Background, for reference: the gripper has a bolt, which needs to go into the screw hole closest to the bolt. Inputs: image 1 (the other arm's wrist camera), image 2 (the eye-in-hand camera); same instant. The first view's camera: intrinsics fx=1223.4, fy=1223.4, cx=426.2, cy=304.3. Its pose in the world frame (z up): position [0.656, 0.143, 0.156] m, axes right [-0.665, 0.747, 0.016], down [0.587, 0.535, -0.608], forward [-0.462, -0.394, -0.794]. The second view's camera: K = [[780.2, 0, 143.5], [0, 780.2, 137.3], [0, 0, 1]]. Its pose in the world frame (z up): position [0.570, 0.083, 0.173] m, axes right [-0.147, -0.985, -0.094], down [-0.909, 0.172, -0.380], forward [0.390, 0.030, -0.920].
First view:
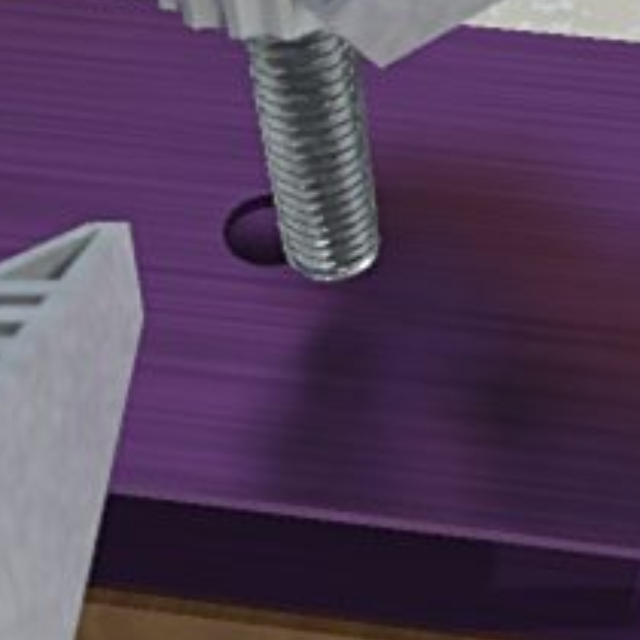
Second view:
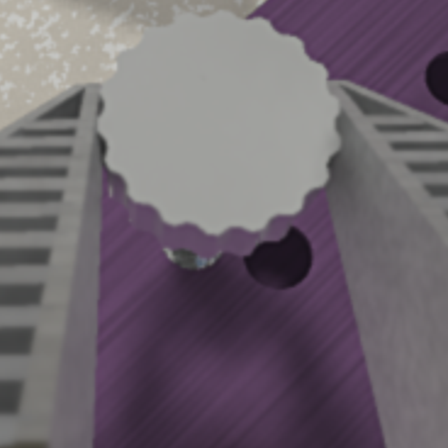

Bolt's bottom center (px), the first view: (332, 248)
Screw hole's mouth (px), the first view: (271, 229)
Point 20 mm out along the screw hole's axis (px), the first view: (254, 101)
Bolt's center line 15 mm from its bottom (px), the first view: (316, 138)
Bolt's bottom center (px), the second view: (193, 237)
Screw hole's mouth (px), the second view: (278, 255)
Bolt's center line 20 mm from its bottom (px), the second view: (201, 195)
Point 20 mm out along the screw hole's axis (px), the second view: (287, 219)
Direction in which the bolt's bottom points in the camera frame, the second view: [0.00, 0.39, 0.92]
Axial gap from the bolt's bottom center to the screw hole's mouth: 9 mm
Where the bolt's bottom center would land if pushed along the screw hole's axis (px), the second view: (195, 253)
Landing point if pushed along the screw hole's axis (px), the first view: (336, 303)

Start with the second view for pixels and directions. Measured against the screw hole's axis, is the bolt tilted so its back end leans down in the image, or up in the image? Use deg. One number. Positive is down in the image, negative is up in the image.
0

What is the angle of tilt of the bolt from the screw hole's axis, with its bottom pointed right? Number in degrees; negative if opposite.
-5

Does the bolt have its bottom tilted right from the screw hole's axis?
No

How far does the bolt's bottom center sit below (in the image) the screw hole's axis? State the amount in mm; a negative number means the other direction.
-1
